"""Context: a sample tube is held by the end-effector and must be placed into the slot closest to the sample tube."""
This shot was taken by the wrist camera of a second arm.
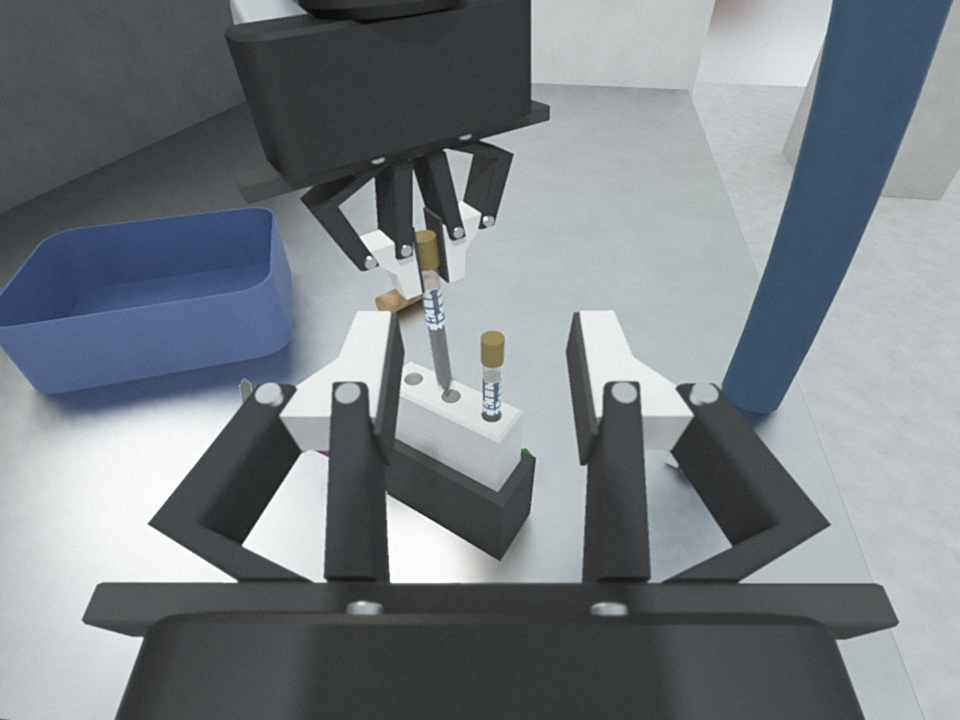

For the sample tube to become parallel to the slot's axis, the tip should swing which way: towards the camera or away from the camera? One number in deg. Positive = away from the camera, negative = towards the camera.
0
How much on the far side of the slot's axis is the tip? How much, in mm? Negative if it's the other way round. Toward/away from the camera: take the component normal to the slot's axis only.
0
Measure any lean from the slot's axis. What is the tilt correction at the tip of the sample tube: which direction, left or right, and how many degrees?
Left, 3°
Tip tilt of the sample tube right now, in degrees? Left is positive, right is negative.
-3°
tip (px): (446, 391)
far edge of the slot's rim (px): (450, 389)
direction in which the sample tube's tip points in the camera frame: [0.07, 0.76, 0.65]
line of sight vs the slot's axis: 45°
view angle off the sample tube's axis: 46°
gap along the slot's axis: 3 mm
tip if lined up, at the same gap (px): (450, 391)
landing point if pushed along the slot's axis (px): (446, 395)
